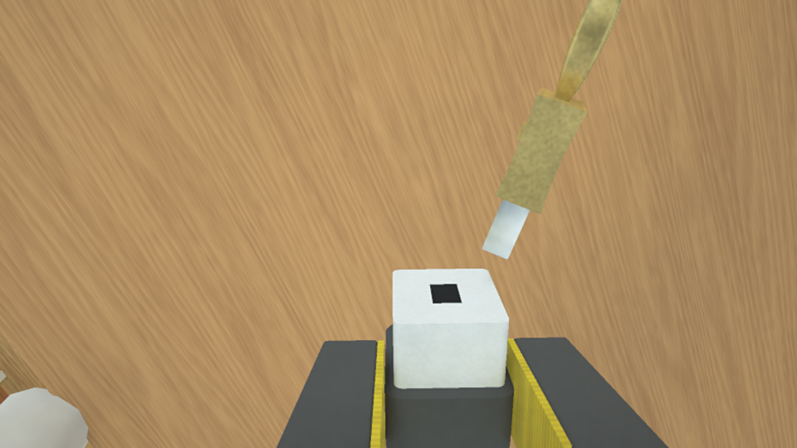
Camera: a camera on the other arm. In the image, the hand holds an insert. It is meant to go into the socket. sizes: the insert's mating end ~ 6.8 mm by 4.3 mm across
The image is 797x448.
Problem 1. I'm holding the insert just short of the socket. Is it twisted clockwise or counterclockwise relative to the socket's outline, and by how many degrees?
Clockwise, 18 degrees.
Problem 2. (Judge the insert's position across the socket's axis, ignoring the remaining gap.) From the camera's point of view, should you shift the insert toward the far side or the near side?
The near side
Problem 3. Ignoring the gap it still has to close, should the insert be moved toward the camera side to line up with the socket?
Yes
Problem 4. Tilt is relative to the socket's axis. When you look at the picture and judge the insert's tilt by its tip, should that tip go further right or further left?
The tip should go further right.
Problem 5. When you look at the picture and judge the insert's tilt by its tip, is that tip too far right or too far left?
The tip is too far left.
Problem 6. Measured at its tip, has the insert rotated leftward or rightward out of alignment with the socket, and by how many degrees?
Leftward, 19°
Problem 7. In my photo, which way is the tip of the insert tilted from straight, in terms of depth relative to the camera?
Away from the camera
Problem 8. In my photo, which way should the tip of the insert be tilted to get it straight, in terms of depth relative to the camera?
Toward the camera
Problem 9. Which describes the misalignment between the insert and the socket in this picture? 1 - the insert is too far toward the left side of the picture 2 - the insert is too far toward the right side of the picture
2
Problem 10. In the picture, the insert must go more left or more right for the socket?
More left
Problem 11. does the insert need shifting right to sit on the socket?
no
